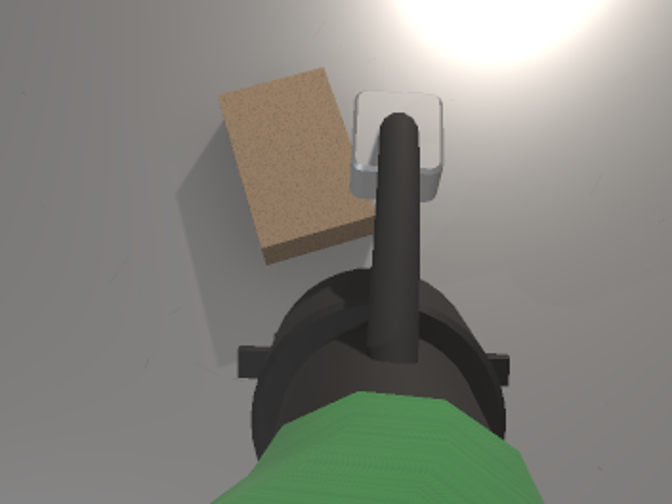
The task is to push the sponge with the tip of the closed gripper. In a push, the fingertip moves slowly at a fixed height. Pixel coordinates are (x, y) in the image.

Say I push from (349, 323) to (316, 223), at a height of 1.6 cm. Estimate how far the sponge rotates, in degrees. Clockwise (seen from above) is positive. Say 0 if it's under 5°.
0
